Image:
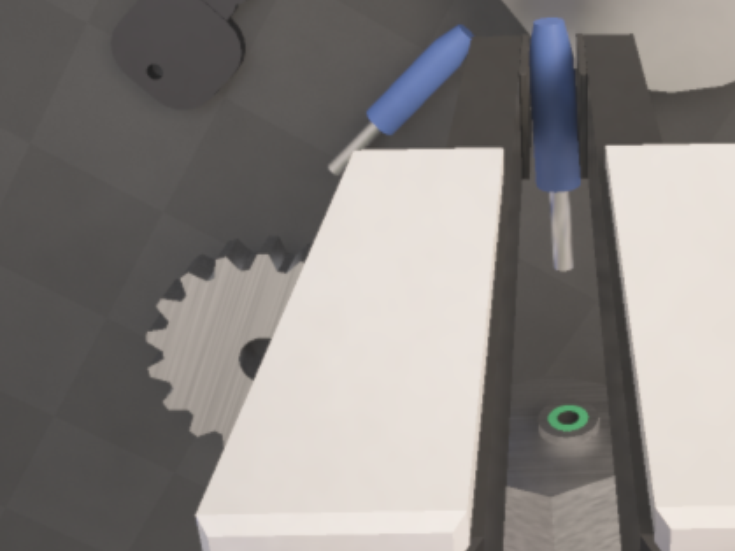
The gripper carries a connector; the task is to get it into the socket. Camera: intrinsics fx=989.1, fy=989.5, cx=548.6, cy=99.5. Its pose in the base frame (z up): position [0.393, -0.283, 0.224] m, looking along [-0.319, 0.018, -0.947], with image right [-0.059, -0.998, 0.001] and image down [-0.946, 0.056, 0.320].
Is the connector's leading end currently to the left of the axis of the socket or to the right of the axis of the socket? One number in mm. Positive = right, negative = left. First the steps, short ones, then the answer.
Tip at (563, 268), socket at (568, 417)
Gap along the axis ≈ 30.5 mm
Pushed straight in, it lands at (572, 402)
Its miss has a component of 4.8 px right
Scale that way ≈ 4.96 px/mm
Offset = 4.8 / 4.96 = 1.0 mm
Answer: 1.0
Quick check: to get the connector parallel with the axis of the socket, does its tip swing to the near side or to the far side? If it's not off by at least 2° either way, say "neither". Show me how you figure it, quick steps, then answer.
Tip at (563, 268)
30 mm back along its center line: (555, 123)
If it were straight, that would be at (555, 123)
The difference has a component of 0.0 px to the near side
At about 1.86 px/mm, that's 0.0 / 1.86 = 0.0 mm
Its rear end leans asin(0.0 / 30) = 0° that way
Answer: neither
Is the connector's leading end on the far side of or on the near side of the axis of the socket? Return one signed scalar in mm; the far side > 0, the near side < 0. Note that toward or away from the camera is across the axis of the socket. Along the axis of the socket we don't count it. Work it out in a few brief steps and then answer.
Tip at (563, 268), socket at (568, 417)
Gap along the axis ≈ 30.5 mm
Pushed straight in, it lands at (572, 402)
Its miss has a component of 15.5 px to the far side
Scale that way ≈ 3.06 px/mm
Offset = 15.5 / 3.06 = 5.1 mm
Answer: 5.1
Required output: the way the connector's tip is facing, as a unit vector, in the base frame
[-1.00, 0.00, 0.00]
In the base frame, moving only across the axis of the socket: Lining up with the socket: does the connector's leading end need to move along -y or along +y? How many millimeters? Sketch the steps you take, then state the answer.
Move right ≈ -1.0 mm, along [0.00, -1.00, -0.02]
Move to the far side ≈ -5.1 mm, along [0.00, 0.02, -1.00]
y: -1.0 × -1.0 + -5.1 × 0.02 = 0.9 mm
Answer: +y, 0.9 mm
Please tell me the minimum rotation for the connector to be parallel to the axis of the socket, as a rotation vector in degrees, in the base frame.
[0, 0, 0]
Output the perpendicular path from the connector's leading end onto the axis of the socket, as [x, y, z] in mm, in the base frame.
[0.0, 0.9, 5.1]
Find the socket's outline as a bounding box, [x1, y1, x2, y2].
[556, 410, 579, 425]
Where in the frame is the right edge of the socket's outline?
(579, 417)
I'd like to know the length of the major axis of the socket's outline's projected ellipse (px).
23 px
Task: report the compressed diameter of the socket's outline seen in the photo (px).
14 px
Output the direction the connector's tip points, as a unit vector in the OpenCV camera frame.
[0.06, 0.95, 0.32]
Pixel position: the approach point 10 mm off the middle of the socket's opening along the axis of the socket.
(565, 374)
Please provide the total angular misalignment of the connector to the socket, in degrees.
0°
